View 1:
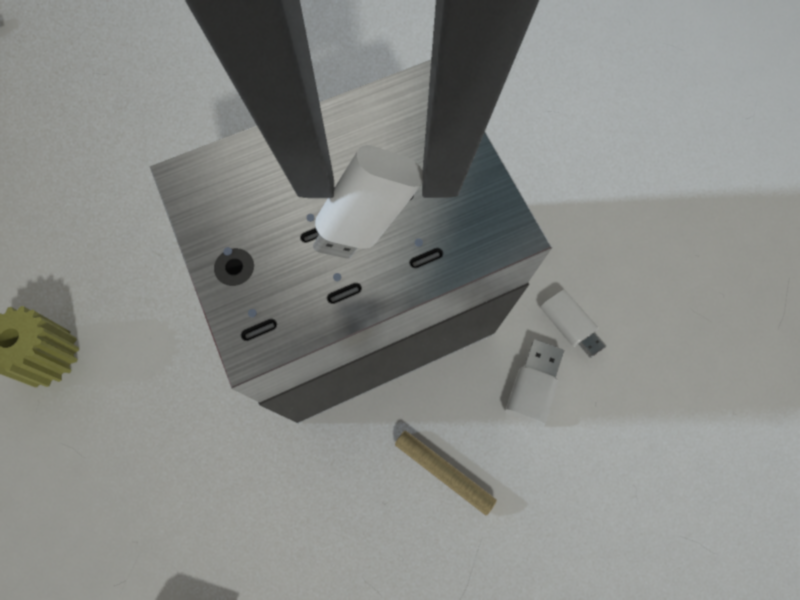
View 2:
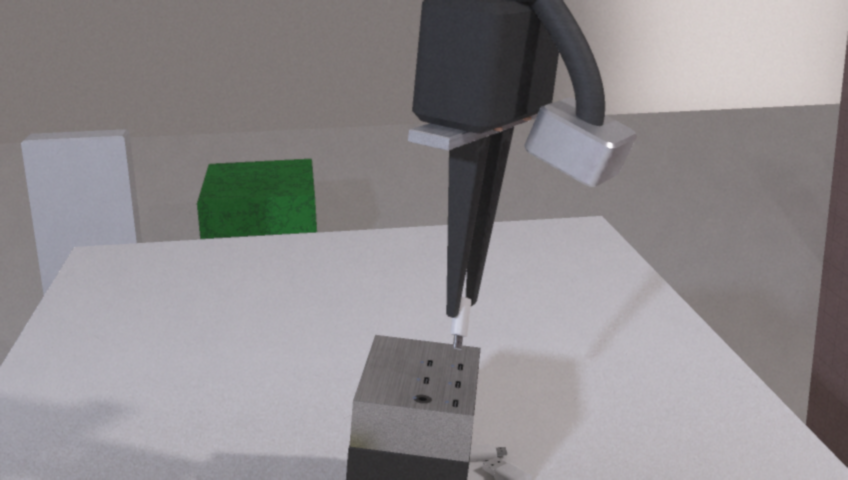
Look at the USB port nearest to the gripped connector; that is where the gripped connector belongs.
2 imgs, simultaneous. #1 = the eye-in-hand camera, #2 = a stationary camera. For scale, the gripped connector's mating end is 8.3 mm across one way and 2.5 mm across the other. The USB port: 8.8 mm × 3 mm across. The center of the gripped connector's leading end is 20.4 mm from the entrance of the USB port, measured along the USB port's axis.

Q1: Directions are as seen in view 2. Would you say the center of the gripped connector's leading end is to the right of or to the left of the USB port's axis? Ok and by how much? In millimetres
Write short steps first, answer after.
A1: Tip at (457,348), USB port at (458,384)
Gap along the axis ≈ 20.4 mm
Pushed straight in, it lands at (453,383)
Its miss has a component of 4.8 px left
Scale that way ≈ 1.89 px/mm
Offset = 4.8 / 1.89 = 2.5 mm
So: left, 2.5 mm
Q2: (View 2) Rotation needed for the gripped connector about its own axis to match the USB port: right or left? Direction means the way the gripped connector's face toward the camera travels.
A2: right
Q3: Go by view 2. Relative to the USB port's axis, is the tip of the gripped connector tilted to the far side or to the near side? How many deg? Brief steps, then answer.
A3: If it were straight, the gripped connector would be seen about 65° from end-on
It's seen about 95° from end-on
Its back end leans 95 - 65 = 30° to the far side, so its tip points to the near side
So: near side, 30°
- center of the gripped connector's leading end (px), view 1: (332,251)
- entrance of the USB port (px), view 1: (344,293)
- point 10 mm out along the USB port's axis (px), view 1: (340,279)
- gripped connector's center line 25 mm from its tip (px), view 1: (386,173)
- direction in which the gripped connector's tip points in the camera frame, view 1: [-0.46, 0.46, 0.76]
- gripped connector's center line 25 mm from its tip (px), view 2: (462,301)
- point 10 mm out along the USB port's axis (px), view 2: (459,367)
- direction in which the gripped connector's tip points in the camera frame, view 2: [-0.12, 0.97, -0.19]
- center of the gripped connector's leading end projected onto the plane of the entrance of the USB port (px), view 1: (341,283)
